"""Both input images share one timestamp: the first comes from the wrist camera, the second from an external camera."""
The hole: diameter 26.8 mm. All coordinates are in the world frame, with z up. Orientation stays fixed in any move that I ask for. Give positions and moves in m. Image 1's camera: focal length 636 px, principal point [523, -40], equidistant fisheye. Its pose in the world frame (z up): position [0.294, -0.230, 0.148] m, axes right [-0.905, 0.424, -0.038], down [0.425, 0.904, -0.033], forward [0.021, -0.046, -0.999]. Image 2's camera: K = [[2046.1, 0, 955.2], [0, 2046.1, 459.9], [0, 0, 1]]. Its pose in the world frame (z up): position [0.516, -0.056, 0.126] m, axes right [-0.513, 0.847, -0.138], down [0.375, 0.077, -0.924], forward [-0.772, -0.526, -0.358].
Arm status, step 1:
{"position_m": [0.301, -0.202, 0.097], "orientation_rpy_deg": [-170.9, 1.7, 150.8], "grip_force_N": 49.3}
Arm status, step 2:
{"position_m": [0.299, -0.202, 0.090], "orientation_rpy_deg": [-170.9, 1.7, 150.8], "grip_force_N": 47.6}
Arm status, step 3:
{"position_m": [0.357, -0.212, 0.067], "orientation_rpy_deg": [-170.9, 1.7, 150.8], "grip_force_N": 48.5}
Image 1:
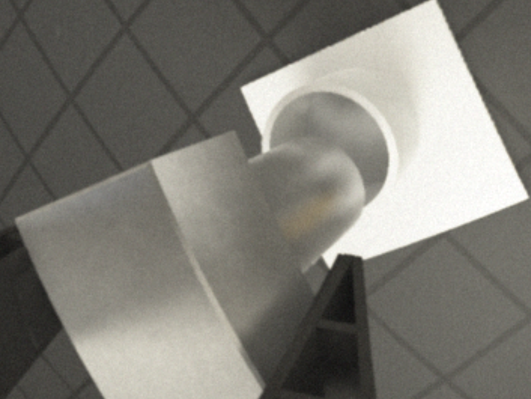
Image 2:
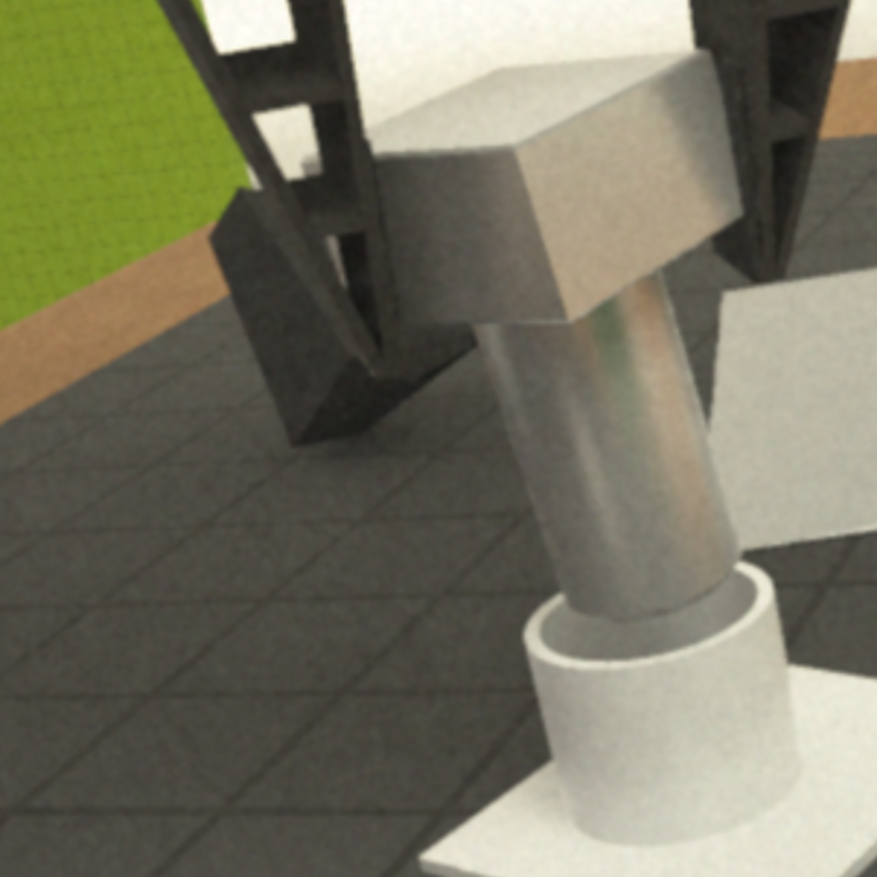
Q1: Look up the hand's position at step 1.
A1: [0.301, -0.202, 0.097]
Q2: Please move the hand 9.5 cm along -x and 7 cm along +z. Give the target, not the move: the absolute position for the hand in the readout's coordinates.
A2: [0.262, -0.212, 0.137]
